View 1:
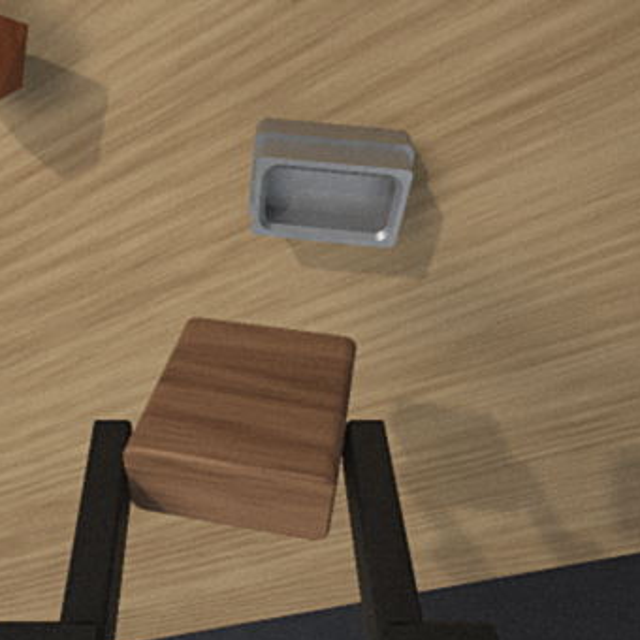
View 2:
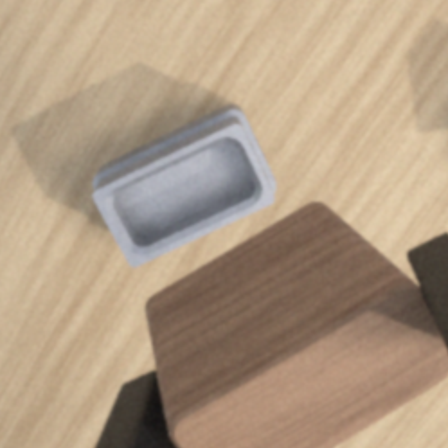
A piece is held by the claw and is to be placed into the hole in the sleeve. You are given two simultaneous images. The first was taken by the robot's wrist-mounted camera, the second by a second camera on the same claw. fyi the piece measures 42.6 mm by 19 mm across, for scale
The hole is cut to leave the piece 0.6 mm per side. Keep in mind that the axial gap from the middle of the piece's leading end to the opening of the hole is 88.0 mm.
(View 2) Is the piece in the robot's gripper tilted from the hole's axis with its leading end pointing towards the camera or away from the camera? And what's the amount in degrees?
Away, 1°

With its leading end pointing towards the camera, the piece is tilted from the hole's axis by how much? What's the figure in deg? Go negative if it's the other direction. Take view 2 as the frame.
-1

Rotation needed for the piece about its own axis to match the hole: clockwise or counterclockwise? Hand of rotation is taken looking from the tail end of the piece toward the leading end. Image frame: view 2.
Clockwise

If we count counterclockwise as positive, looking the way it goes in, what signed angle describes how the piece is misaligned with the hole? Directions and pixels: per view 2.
3°

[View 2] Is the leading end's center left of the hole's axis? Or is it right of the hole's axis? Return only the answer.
Right

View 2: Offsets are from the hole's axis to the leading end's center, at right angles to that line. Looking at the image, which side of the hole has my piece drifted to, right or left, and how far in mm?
Right, 16 mm

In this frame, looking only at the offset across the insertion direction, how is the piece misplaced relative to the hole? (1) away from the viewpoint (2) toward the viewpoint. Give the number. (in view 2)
2

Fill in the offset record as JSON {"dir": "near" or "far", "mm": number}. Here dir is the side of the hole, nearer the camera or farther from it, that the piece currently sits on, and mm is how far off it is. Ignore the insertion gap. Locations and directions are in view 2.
{"dir": "near", "mm": 5}

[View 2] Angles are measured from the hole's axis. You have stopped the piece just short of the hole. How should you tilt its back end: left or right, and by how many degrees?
Left, 8°

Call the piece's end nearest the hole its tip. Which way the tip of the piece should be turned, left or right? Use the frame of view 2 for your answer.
It should be turned to the right.
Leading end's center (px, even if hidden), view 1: x=268, y=356
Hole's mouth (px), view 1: x=328, y=204
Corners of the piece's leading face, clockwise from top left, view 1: x=188, y=316, x=355, y=338, x=345, y=395, x=191, y=373
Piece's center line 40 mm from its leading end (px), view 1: x=234, y=467
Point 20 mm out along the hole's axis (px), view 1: x=329, y=233
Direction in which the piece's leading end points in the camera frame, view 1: [0.22, -0.68, 0.70]
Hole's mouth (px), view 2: x=183, y=197
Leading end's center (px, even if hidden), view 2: x=252, y=285
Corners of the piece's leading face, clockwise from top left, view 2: x=142, y=302, x=320, y=198, x=356, y=268, x=187, y=368
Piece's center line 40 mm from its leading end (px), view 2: x=303, y=375
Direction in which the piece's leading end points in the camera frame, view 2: [-0.25, -0.28, 0.93]
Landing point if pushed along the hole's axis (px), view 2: x=233, y=178
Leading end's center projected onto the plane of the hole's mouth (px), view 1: x=280, y=195
